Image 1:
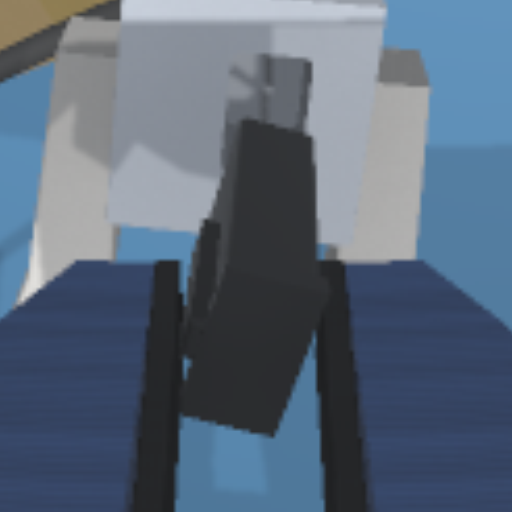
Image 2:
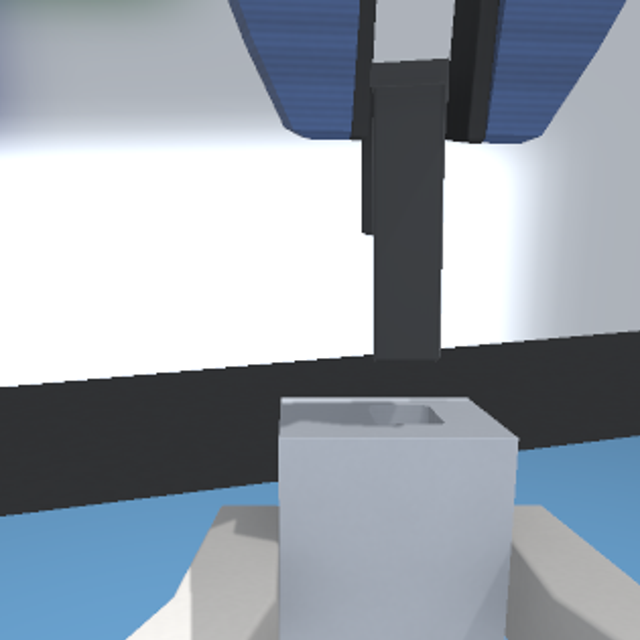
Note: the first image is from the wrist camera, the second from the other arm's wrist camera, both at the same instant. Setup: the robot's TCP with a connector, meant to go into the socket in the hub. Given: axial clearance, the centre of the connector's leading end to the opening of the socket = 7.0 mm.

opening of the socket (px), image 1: (266,116)
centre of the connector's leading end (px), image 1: (260,180)
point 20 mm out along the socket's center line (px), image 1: (267,217)
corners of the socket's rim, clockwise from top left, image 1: (231,51), (314,59), (299,178), (219,171)
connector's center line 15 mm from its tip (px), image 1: (255,265)
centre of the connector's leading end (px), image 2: (408,355)
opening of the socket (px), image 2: (403,414)
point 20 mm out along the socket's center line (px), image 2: (410,230)
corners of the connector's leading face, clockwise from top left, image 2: (381,350), (440,350), (439,362), (372,362)
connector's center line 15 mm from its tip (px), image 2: (410,209)
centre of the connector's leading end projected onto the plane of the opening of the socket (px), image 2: (405,419)
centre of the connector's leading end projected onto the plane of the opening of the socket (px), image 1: (260,148)

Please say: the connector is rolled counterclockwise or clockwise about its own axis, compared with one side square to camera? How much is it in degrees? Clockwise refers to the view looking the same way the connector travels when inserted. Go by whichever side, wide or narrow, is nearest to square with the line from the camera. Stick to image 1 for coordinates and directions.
13.7 deg clockwise

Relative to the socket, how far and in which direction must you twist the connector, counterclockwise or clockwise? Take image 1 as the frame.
Twist it 10.4° counterclockwise.

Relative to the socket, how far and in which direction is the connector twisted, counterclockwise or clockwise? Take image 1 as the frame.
It's twisted 10.4° clockwise.

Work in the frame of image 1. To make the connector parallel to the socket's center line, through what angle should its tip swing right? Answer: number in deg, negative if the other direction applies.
-1.3

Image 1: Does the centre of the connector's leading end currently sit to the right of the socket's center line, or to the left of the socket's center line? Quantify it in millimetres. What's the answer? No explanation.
0.5 mm left

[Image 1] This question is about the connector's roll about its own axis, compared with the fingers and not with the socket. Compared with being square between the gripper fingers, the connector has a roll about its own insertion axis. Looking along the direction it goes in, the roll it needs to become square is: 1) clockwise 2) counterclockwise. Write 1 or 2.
2

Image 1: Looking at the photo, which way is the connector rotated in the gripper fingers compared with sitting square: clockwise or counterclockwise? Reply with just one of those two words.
clockwise

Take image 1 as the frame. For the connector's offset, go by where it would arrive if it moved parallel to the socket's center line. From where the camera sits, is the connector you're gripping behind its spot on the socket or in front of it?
Behind

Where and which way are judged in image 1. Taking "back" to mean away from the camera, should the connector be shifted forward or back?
forward
